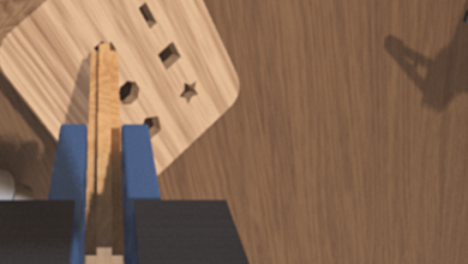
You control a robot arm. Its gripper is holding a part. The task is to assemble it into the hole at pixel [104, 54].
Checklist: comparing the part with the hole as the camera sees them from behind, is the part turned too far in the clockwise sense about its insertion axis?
Yes
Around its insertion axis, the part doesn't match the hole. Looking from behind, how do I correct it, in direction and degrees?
Counter-clockwise by 29°
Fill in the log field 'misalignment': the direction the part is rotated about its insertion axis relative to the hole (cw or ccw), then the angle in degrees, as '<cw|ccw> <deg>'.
cw 29
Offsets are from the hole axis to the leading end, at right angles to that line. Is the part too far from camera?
No
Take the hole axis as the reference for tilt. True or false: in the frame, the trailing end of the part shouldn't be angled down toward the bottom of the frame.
True
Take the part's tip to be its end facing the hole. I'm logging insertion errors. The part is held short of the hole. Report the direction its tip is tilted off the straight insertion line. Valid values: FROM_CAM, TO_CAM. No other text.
FROM_CAM
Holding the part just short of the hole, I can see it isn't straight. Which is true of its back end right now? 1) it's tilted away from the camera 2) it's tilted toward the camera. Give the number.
2
